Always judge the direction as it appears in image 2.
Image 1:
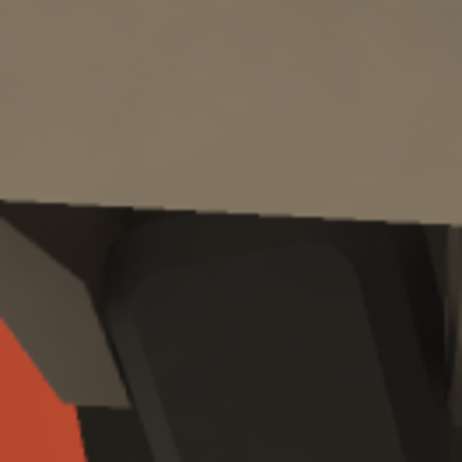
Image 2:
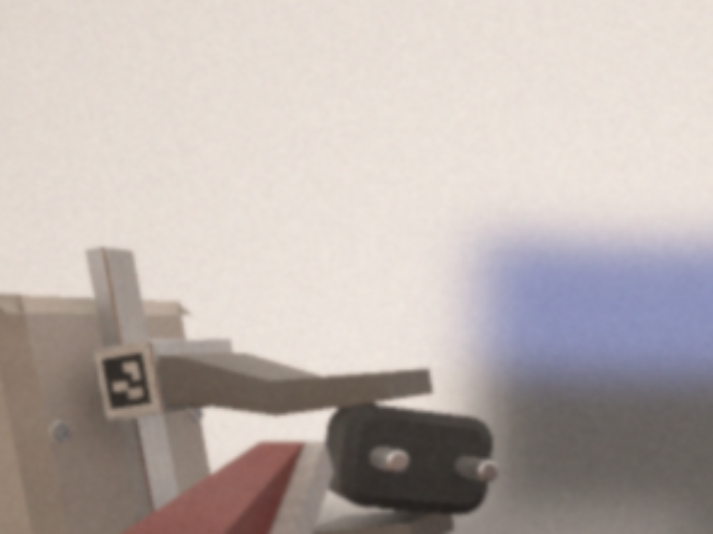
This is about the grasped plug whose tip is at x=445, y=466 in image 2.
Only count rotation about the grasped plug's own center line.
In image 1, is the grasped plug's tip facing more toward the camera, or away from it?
Away
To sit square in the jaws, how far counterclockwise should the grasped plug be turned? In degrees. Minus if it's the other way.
16.1
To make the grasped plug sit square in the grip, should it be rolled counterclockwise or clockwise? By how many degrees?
16.1° counterclockwise
